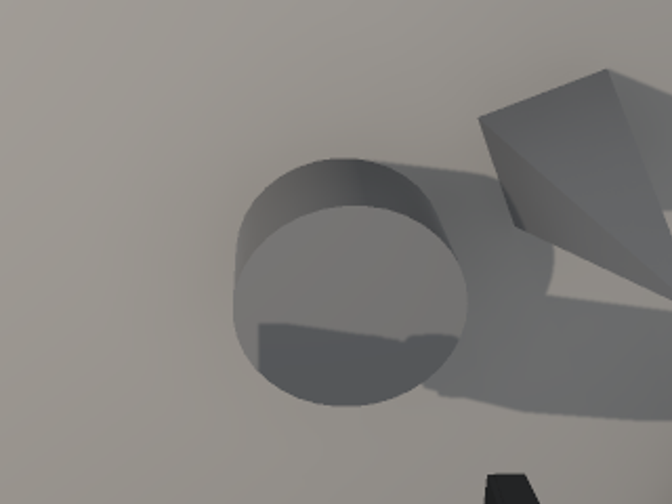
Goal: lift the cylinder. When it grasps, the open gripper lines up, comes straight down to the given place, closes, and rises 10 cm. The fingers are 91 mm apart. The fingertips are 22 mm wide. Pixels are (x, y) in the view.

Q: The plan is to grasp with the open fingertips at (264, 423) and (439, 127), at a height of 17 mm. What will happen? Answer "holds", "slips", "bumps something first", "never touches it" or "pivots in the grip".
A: holds
